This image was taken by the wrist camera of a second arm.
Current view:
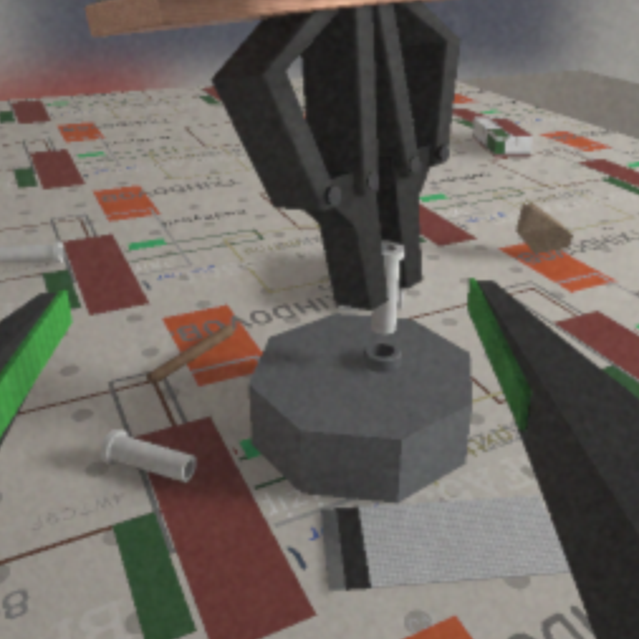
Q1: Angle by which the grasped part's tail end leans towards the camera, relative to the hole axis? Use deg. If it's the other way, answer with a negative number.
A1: 0
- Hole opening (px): [382, 350]
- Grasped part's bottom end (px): [383, 328]
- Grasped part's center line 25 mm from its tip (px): [387, 249]
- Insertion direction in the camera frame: [-0.02, 0.89, 0.45]
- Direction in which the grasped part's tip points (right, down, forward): [-0.02, 0.90, 0.44]
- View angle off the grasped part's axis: 60 degrees
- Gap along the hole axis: 8 mm
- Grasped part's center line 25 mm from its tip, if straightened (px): [387, 249]
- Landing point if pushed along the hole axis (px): [382, 350]
